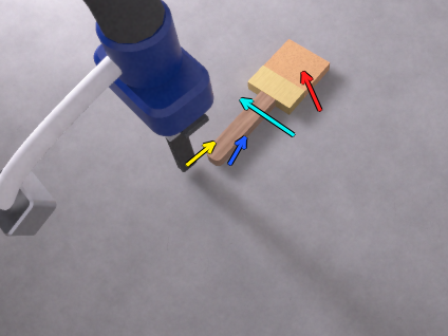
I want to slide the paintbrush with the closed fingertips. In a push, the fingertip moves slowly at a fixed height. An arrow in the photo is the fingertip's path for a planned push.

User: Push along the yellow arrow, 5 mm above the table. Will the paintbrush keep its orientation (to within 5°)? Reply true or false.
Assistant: true
